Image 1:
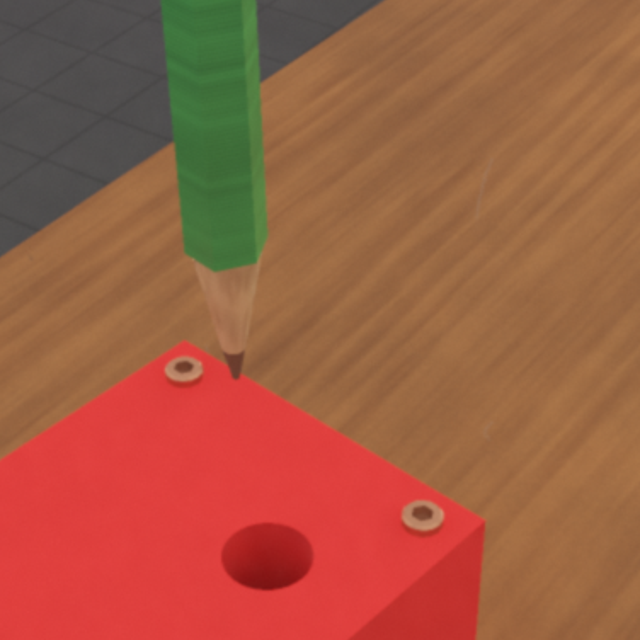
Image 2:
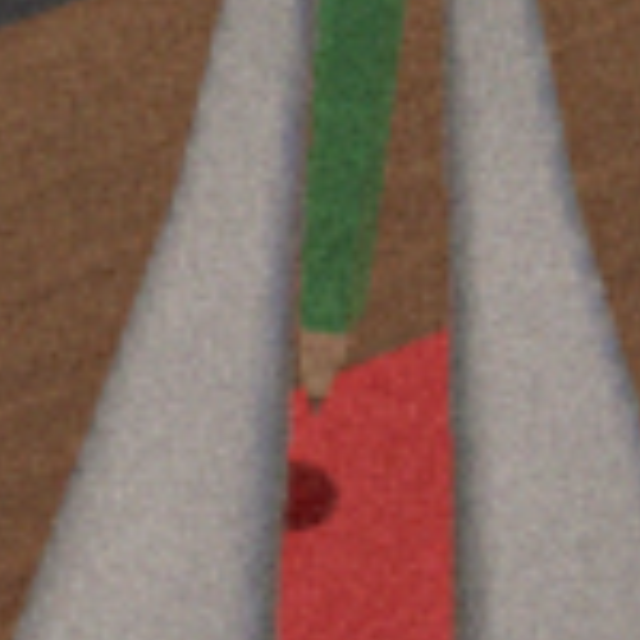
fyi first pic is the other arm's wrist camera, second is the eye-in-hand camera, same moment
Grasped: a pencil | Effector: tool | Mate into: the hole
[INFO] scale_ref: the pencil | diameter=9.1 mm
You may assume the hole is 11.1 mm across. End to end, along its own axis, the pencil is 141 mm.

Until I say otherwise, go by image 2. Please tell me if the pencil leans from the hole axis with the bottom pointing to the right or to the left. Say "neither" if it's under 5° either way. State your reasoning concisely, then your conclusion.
Bottom at (314, 413)
50 mm back along its center line: (347, 105)
If it were straight, that would be at (321, 126)
The difference has a component of 26.2 px to the right
At about 10.08 px/mm, that's 26.2 / 10.08 = 2.6 mm
Its tail end leans asin(2.6 / 50) = 3° that way, so its bottom points to the left
Answer: neither
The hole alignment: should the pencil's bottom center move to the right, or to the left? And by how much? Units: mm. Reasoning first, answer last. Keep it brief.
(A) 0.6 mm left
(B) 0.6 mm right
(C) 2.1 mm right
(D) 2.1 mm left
Bottom at (314, 413), hole at (296, 495)
Gap along the axis ≈ 25.3 mm
Pushed straight in, it lands at (312, 519)
Its miss has a component of 16.3 px to the right
Scale that way ≈ 7.64 px/mm
Offset = 16.3 / 7.64 = 2.1 mm
Answer: D
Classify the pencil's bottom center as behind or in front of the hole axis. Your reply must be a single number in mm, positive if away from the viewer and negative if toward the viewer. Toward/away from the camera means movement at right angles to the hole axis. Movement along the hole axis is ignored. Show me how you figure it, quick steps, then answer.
Image 2: bottom at (314, 413), hole at (296, 495)
Image 1: bottom at (236, 377), hole at (267, 555)
Let g be the gap along the axis, d the offset away from image 2's camera, and s the offset to the right in image 2
s ≈ 2.1 mm
In image 2 it looks 10.1 mm out along the axis: 0.53 g + 0.85 d - 0.01 s = 10.1
In image 1 it looks 19.8 mm out along the axis: 0.7 g - 0.68 d - 0.22 s = 19.8
Solving: g = 25.2 mm, d = -3.8 mm
Answer: -3.8
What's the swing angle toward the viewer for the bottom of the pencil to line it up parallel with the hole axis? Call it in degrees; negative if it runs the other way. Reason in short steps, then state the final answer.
If it were straight, the pencil would be seen about 35° from end-on
It's seen about 38° from end-on
Its tail end leans 38 - 35 = 3° away from the viewer, so its bottom points toward the viewer
Answer: -3
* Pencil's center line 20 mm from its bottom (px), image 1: (226, 240)
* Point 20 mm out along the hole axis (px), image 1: (265, 429)
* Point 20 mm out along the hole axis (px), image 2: (296, 412)
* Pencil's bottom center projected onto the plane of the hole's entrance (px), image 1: (240, 538)
